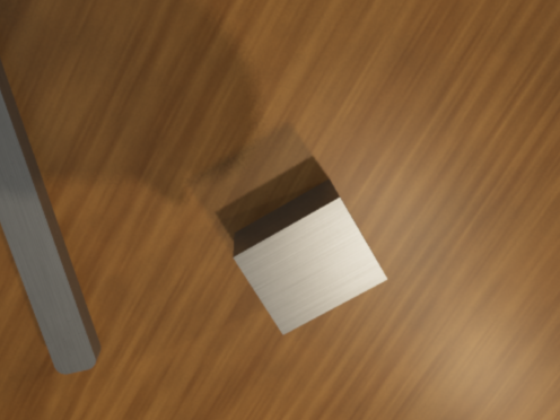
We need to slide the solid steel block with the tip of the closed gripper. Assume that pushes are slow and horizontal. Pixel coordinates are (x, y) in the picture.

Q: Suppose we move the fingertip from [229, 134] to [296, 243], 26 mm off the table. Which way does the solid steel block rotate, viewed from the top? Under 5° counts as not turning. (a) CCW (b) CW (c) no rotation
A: c
